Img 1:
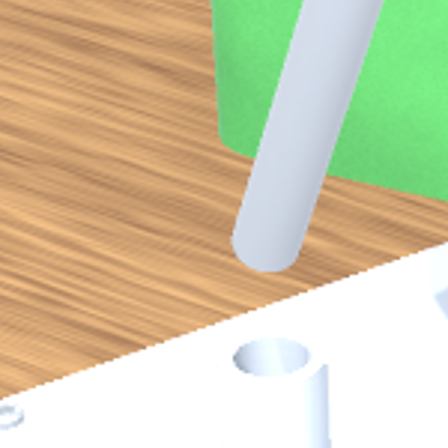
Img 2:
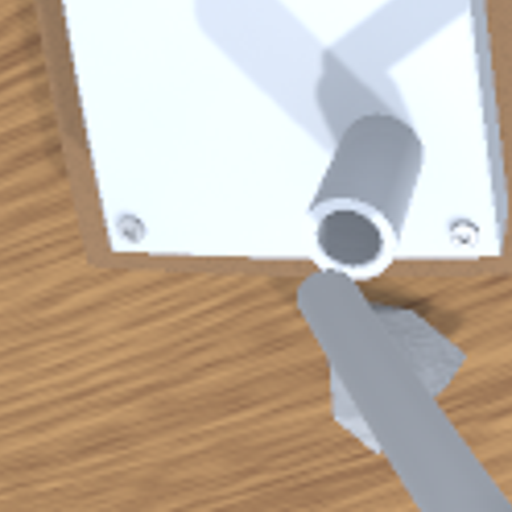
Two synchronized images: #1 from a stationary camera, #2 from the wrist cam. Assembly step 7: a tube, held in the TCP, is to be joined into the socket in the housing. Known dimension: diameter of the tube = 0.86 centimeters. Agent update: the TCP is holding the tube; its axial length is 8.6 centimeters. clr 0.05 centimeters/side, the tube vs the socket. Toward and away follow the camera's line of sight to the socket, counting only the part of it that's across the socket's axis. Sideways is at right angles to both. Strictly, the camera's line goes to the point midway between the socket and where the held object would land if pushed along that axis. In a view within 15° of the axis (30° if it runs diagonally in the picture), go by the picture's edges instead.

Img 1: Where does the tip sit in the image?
(265, 243)
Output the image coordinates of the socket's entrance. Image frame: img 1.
(271, 354)
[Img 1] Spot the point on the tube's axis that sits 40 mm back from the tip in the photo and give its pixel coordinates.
(327, 51)
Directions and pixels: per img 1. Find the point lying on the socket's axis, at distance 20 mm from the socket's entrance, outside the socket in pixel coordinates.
(264, 219)
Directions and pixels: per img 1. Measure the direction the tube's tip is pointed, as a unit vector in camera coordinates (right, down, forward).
[-0.25, 0.54, 0.81]
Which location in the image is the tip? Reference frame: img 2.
(326, 295)
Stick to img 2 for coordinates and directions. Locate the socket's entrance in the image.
(348, 239)
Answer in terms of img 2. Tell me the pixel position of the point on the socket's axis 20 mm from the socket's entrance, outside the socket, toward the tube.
(321, 308)
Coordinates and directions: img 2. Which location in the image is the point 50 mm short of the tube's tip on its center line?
(463, 505)
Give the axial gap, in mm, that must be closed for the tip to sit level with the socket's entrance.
16.6 mm
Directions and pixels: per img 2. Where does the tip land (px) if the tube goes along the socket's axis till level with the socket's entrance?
(348, 239)
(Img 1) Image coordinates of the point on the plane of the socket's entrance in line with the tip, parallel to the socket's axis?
(271, 354)
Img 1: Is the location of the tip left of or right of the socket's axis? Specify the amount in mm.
0.0 mm
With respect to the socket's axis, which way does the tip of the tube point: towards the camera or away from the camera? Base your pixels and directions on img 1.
away
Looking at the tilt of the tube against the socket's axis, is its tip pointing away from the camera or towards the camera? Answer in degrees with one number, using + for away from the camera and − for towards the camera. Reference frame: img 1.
25
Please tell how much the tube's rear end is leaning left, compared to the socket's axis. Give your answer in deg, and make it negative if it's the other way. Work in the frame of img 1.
-12
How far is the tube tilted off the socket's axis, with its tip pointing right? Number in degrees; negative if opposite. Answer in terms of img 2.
-25
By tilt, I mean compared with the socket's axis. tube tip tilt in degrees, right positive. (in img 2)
-25
